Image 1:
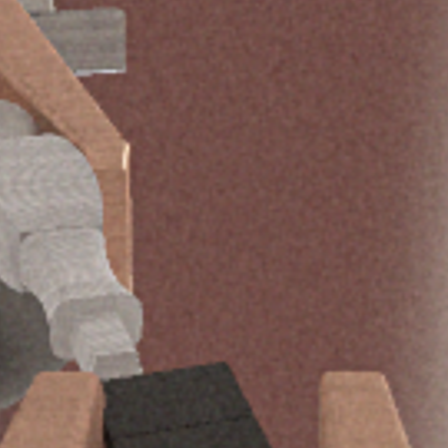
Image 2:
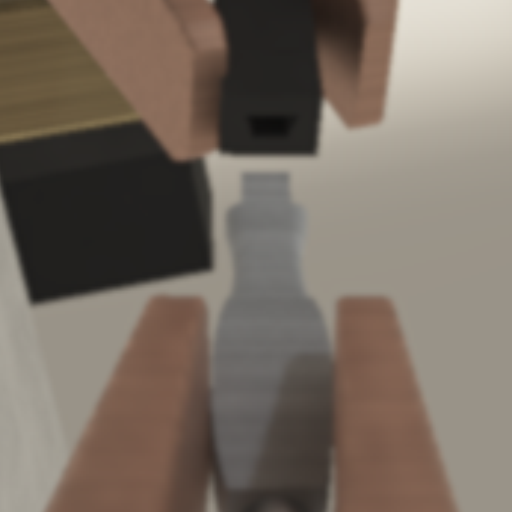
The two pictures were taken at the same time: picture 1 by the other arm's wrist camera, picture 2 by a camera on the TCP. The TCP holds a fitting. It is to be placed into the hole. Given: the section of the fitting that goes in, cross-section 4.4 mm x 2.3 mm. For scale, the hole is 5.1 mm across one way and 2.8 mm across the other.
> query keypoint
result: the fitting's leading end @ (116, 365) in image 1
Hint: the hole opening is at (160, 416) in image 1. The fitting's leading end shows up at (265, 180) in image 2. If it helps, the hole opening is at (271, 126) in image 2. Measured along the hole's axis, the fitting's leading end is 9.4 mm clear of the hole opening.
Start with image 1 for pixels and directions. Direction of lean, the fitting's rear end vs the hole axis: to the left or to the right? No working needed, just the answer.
left
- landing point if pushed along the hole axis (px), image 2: (259, 117)
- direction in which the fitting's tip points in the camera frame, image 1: [0.33, 0.40, -0.86]
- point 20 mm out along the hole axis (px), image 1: (102, 285)

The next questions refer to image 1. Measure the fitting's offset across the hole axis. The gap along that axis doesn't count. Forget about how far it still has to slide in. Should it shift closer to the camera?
Yes

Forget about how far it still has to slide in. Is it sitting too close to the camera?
No
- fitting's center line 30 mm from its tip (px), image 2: (272, 433)

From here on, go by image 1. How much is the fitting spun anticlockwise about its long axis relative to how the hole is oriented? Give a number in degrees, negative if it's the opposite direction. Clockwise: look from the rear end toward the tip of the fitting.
2

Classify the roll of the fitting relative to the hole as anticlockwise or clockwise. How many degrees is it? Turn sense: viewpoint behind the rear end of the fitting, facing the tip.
anticlockwise, 2°
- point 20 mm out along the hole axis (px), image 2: (285, 269)

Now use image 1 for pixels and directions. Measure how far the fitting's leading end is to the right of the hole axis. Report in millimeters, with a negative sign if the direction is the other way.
-1.5

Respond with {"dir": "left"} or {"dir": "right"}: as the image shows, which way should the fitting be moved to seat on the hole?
{"dir": "right"}
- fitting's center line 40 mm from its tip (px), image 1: (10, 154)
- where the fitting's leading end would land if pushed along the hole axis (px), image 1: (143, 432)

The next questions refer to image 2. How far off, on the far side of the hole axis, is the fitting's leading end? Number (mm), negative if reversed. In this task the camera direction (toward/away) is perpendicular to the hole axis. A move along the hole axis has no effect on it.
-1.3

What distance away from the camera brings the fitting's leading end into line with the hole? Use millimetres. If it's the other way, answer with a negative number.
1.3
